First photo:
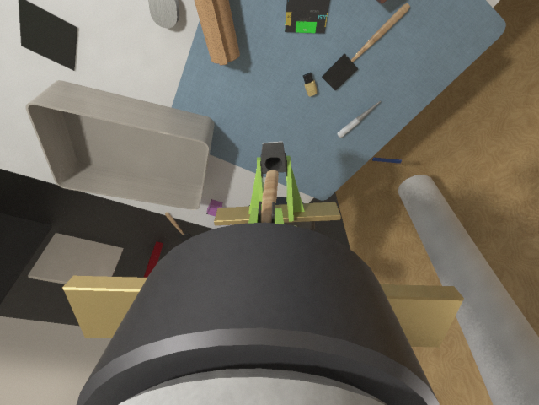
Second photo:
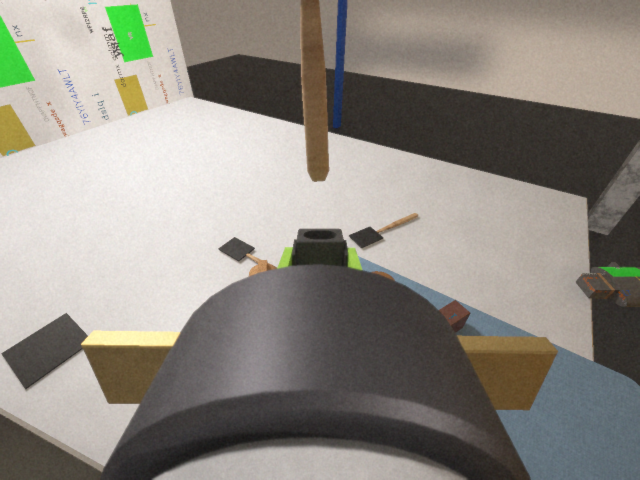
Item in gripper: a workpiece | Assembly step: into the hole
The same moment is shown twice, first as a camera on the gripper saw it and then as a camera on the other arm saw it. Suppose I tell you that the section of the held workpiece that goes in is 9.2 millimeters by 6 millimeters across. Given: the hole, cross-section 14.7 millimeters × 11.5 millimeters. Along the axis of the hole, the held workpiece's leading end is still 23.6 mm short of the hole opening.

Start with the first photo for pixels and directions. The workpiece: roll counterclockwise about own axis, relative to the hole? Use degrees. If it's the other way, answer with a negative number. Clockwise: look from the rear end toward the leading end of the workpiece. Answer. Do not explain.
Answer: 3

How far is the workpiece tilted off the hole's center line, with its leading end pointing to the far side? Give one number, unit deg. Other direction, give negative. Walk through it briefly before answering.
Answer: Leading end at [272, 172]
50 mm back along its center line: [268, 204]
If it were straight, that would be at [273, 202]
The difference has a component of 1.9 px to the far side
At about 1.48 px/mm, that's 1.9 / 1.48 = 1.3 mm
Its rear end leans asin(1.3 / 50) = 1° that way, so its leading end points to the near side
So: -1

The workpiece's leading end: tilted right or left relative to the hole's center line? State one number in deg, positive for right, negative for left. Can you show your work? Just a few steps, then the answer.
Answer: Leading end at [272, 172]
50 mm back along its center line: [268, 204]
If it were straight, that would be at [273, 202]
The difference has a component of 4.5 px left
At about 1.67 px/mm, that's 4.5 / 1.67 = 2.7 mm
Its rear end leans asin(2.7 / 50) = 3° that way, so its leading end points right
So: 3
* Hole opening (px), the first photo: [273, 163]
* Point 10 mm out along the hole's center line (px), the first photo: [273, 167]
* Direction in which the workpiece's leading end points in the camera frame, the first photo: [0.06, -0.48, 0.88]
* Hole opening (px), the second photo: [320, 234]
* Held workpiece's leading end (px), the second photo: [318, 180]
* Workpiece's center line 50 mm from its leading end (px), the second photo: [311, 42]
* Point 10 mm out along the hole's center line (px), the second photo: [320, 212]
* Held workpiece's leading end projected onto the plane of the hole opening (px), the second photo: [318, 233]
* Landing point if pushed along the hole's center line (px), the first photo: [272, 162]
